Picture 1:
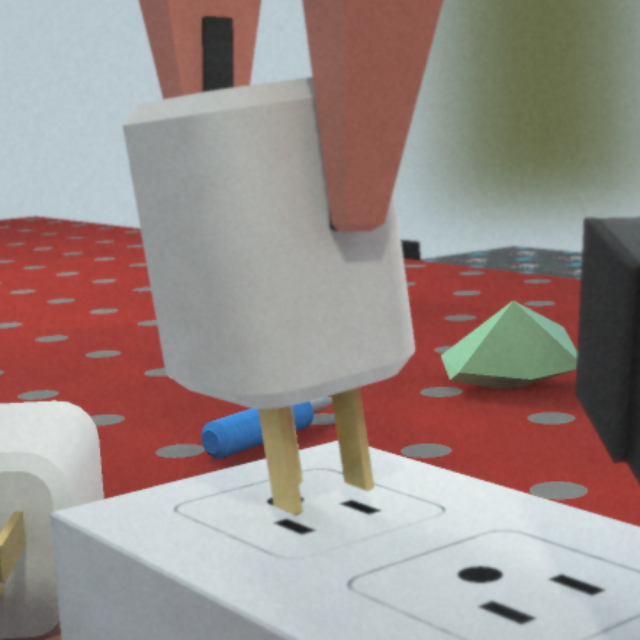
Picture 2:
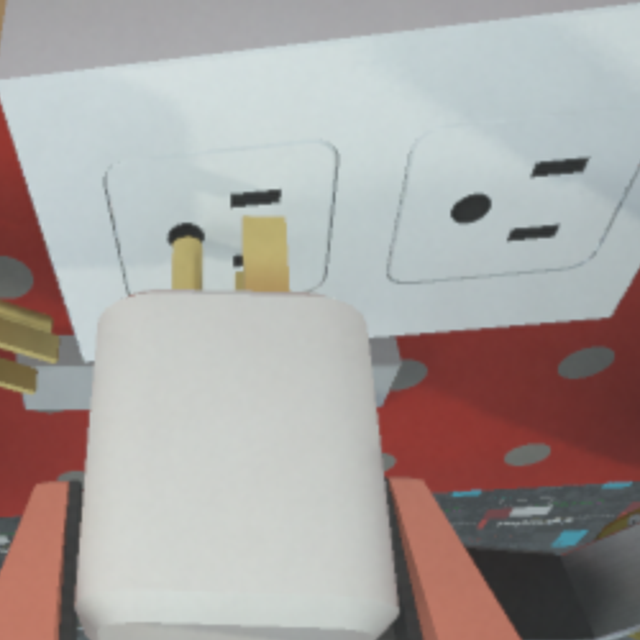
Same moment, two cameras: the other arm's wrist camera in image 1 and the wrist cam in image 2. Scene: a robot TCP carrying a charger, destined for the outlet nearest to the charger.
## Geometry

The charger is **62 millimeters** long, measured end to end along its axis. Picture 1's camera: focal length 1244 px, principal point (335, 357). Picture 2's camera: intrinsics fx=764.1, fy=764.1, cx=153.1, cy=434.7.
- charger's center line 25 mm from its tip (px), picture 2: (227, 384)
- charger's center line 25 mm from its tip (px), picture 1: (283, 335)
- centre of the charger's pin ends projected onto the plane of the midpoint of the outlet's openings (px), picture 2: (224, 233)
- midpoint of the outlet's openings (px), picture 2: (223, 233)
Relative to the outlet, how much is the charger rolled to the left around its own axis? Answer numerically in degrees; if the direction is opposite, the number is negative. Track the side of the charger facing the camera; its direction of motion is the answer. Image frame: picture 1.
6
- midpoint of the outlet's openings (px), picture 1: (307, 508)
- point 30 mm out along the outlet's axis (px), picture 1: (298, 318)
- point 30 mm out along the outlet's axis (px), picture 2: (237, 389)
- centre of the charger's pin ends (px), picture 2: (225, 245)
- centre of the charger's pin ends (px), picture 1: (307, 492)
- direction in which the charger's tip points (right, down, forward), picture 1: [0.14, 0.97, 0.20]
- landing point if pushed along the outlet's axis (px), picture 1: (308, 509)
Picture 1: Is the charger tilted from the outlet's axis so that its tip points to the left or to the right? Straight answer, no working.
right
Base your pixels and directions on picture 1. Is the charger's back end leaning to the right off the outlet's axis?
no
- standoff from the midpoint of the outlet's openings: 3 mm
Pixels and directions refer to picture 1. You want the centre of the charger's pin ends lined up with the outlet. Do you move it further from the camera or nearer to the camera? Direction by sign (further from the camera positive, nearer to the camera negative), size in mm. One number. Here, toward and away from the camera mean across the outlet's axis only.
0
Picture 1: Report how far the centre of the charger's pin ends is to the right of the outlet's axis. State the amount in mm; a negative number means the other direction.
0
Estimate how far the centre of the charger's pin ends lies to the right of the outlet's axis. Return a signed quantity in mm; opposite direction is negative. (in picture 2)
0
